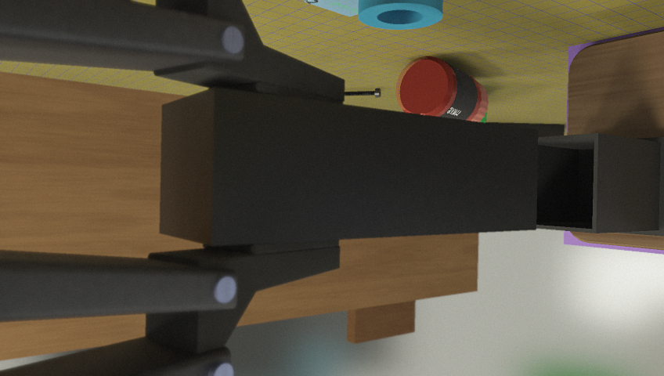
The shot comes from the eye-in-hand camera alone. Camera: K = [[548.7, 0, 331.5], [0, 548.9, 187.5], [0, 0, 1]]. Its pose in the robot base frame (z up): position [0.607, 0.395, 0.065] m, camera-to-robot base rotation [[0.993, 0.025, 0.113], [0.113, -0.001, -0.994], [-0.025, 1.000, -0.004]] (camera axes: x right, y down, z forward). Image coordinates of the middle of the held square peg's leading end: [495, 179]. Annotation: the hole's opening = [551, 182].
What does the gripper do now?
It's lined up and straight, so slide it straight in.
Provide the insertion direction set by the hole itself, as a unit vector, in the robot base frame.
[0.87, -0.49, 0.00]
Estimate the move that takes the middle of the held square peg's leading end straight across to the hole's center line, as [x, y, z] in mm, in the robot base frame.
[0.0, 0.0, 0.1]
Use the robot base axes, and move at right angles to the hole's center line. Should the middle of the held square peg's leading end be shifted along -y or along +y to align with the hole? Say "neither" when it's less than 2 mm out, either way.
neither
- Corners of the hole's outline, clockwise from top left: [515, 142], [594, 137], [592, 229], [514, 223]
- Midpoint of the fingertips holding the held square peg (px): [316, 173]
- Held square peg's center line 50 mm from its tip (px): [371, 175]
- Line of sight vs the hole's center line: 33°
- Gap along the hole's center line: 29.8 mm
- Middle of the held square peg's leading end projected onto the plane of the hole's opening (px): [551, 182]
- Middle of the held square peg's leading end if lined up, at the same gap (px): [495, 180]
